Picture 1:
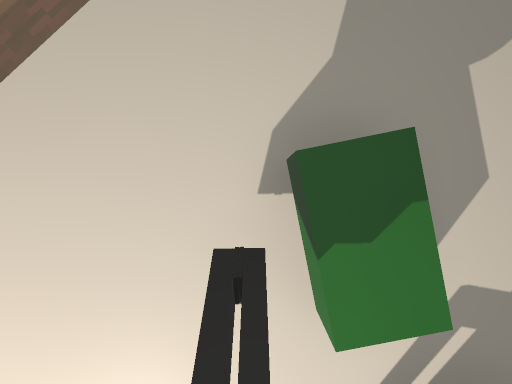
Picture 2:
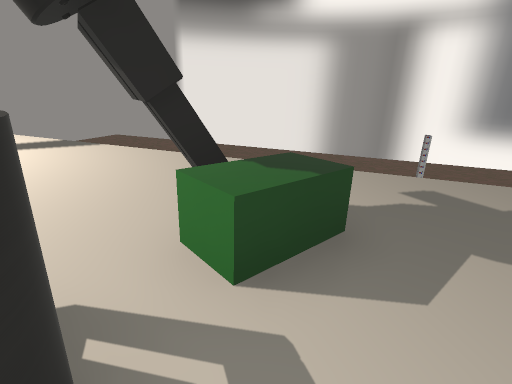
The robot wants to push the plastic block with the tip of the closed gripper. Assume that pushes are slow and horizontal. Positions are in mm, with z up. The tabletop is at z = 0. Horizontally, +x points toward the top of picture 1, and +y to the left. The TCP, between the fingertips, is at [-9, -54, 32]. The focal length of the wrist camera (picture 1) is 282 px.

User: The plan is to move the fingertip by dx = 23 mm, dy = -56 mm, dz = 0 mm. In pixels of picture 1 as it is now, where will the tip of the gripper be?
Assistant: [351, 215]

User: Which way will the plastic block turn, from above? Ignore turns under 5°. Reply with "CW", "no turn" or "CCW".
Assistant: CW
